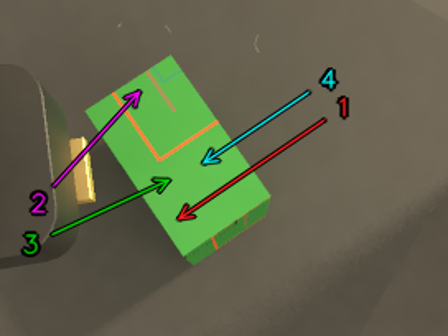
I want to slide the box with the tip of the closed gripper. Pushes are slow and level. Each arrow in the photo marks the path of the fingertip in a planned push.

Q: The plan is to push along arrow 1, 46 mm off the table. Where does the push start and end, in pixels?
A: From (324, 120) to (179, 218)

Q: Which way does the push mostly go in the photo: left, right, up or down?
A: left

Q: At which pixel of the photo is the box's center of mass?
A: (183, 167)

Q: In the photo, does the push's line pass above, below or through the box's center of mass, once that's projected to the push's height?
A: Below it

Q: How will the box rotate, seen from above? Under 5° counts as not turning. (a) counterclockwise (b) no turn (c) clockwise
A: c
